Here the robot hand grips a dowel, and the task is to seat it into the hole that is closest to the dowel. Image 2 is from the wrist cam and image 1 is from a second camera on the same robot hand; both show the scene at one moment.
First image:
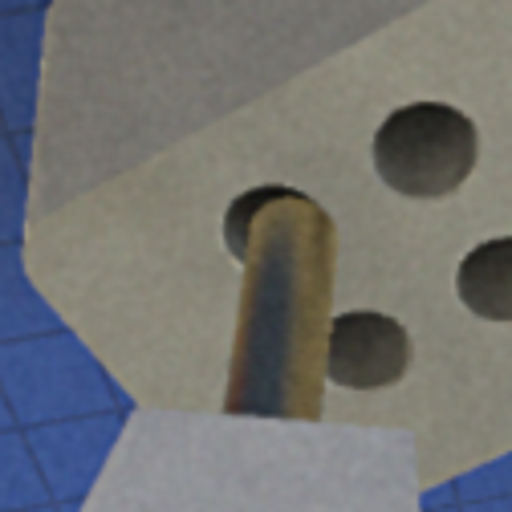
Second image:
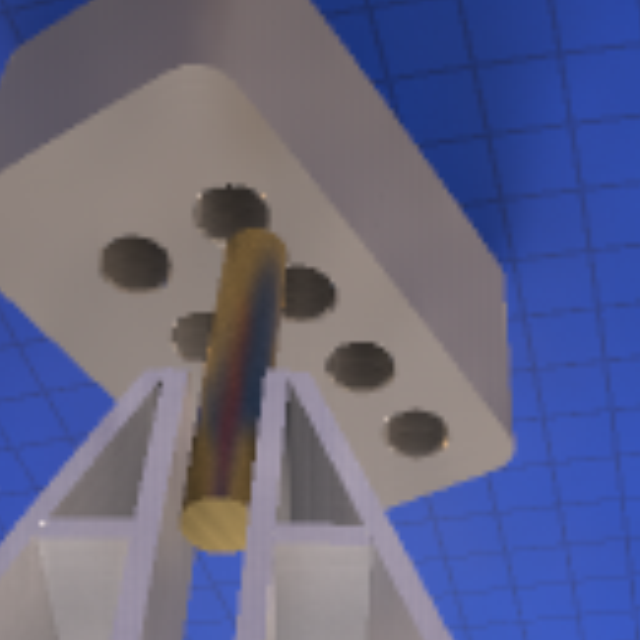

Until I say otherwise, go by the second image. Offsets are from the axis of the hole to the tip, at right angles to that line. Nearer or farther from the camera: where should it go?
nearer

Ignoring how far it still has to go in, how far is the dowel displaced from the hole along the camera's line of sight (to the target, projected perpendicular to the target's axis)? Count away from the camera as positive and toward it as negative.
+0.9 mm

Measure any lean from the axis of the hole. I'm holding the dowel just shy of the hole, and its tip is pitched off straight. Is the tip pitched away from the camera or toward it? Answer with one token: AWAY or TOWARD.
AWAY

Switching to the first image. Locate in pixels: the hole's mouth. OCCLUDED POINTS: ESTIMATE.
[274, 233]

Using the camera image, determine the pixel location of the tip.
[294, 237]

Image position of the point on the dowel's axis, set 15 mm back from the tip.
[278, 361]

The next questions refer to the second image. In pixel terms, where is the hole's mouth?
[231, 216]

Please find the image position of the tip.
[256, 254]

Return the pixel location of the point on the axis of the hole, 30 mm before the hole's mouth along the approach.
[200, 410]

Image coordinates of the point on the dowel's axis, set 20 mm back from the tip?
[239, 369]

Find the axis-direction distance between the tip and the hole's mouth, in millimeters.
5.0

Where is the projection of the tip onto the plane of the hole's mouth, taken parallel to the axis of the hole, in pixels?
[260, 226]

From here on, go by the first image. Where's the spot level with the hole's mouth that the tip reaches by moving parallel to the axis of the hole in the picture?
[292, 199]

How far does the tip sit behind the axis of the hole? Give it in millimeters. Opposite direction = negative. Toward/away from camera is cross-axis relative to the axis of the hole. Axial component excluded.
-3.0

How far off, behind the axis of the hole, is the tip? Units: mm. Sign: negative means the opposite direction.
-3.0
